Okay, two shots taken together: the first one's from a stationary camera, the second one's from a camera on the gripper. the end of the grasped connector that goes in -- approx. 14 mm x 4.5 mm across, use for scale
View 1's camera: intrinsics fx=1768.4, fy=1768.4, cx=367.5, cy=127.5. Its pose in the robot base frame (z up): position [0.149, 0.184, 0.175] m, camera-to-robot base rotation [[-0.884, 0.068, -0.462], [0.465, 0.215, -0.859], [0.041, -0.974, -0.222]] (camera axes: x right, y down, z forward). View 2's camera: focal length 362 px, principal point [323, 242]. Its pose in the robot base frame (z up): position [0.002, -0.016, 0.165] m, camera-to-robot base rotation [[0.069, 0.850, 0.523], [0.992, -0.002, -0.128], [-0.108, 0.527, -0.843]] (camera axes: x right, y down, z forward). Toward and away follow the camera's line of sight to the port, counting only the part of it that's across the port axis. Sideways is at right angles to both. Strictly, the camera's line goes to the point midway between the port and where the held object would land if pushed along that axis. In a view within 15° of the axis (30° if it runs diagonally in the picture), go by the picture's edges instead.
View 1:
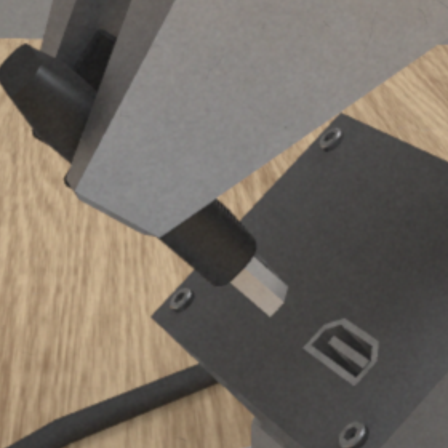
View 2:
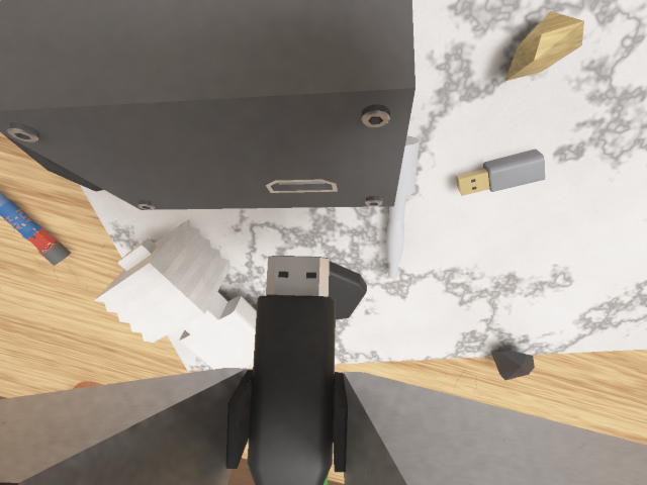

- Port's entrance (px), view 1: [344, 348]
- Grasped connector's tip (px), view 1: [266, 285]
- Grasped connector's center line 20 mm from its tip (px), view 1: [169, 201]
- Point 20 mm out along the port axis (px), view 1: [261, 262]
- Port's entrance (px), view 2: [301, 186]
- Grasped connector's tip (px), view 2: [298, 257]
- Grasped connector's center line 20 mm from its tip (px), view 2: [294, 347]
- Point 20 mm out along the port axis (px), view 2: [297, 269]
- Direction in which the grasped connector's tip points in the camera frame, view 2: [0.03, -0.98, 0.19]
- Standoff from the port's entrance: 16.8 mm
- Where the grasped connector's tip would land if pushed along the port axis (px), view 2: [302, 189]
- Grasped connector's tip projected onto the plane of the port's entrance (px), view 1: [336, 357]
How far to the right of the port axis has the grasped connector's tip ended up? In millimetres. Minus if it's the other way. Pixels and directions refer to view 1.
-1.8
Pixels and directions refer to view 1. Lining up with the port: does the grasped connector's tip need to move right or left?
Right
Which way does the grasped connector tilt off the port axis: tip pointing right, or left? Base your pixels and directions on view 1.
Right
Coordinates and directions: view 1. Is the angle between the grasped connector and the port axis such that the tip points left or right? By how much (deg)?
Right, 4 deg
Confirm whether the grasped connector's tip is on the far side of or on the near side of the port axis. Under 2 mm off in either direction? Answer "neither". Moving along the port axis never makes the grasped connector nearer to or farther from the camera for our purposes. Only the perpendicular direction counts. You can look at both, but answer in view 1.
neither
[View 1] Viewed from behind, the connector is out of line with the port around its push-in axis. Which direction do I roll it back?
Counterclockwise
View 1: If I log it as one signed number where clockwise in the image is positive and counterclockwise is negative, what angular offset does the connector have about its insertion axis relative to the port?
8°
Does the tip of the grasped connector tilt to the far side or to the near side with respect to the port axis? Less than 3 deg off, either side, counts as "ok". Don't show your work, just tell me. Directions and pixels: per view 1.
ok
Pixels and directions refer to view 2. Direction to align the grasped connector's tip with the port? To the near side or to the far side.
Near side
